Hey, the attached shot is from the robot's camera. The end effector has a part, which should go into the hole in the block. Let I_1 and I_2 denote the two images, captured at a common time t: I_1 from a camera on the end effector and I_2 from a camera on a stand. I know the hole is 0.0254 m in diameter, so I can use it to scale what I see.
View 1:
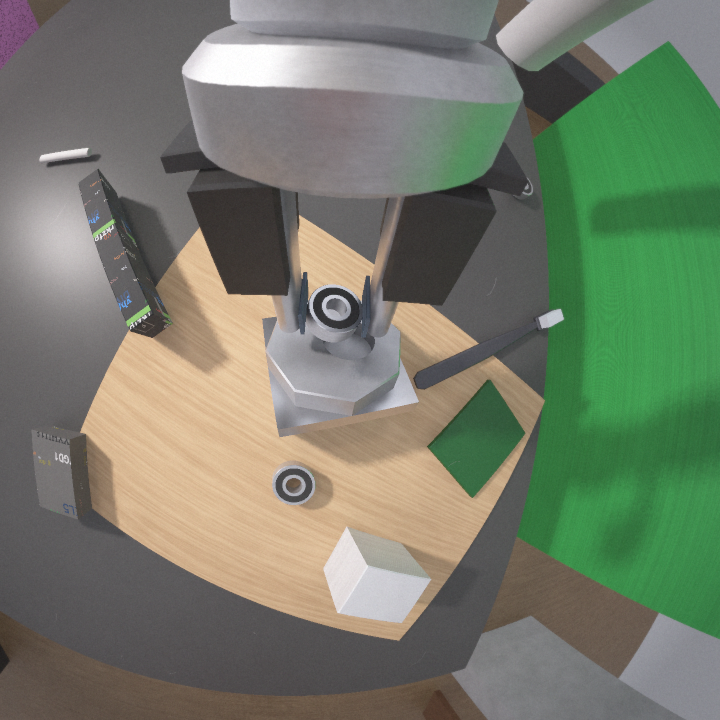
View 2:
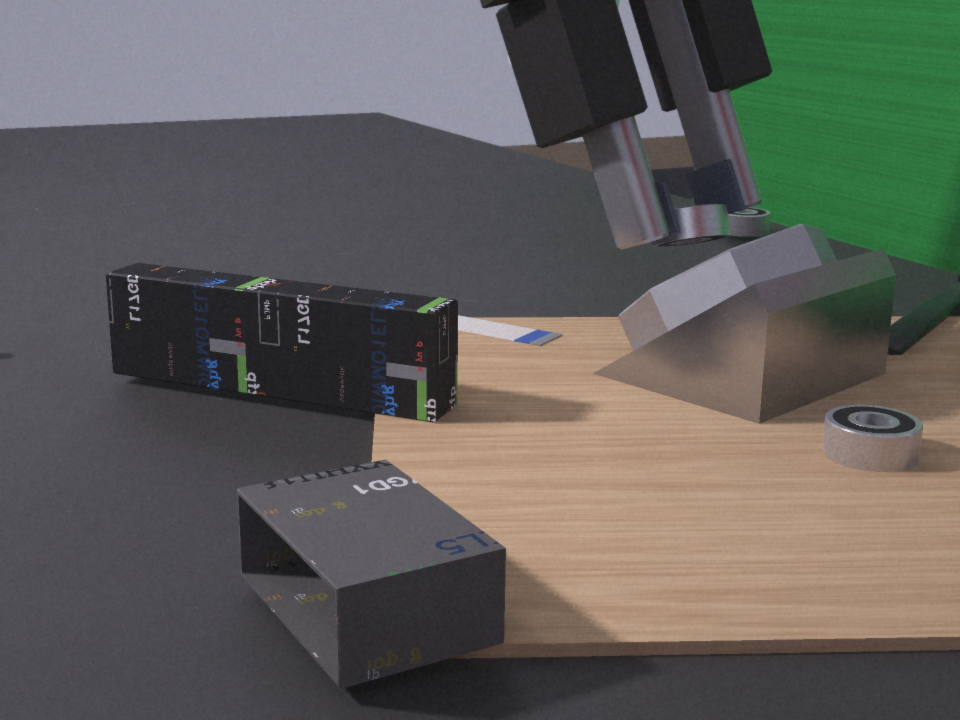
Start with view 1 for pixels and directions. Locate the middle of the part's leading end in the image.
[331, 318]
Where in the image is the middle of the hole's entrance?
[349, 338]
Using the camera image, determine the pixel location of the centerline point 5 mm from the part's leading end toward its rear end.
[334, 312]
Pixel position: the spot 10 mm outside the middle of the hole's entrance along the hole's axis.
[351, 324]
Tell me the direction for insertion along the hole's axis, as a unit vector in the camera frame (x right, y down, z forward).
[-0.13, 0.60, 0.79]
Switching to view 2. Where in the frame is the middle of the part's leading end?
[690, 241]
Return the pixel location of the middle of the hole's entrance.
[731, 267]
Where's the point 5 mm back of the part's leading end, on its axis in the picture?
[688, 225]
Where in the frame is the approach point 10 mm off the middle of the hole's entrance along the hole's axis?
[718, 238]
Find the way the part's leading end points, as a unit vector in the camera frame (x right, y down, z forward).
[0.12, 0.99, -0.01]
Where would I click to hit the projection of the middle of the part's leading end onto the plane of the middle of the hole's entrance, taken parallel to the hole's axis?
[706, 276]
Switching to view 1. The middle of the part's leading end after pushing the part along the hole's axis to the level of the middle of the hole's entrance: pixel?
[329, 335]
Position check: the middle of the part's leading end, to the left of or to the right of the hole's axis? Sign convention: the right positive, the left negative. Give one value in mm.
-9.4
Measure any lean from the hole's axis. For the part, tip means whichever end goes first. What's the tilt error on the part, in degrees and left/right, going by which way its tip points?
12° left
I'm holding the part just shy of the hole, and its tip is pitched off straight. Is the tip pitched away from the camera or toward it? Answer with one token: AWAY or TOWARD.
AWAY
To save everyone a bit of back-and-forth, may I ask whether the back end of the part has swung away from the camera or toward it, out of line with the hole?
Toward
